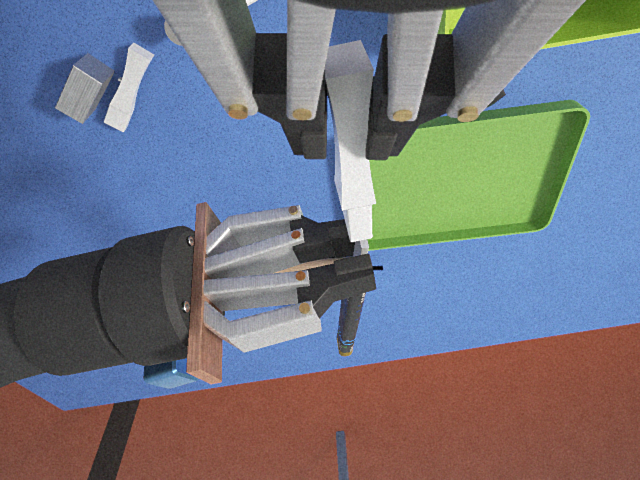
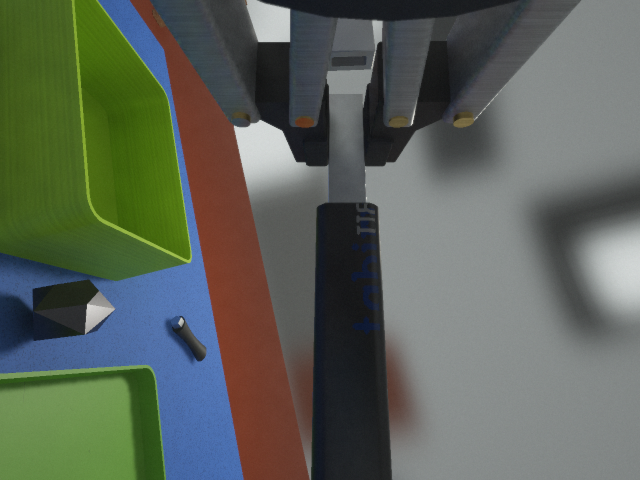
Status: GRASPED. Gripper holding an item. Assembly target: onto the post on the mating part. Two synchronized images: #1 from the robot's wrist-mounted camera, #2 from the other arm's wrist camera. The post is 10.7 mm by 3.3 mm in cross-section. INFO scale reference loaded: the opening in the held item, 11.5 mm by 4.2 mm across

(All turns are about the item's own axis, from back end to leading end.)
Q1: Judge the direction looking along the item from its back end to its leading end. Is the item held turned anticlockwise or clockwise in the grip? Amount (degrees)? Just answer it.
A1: Anticlockwise, 10.3°
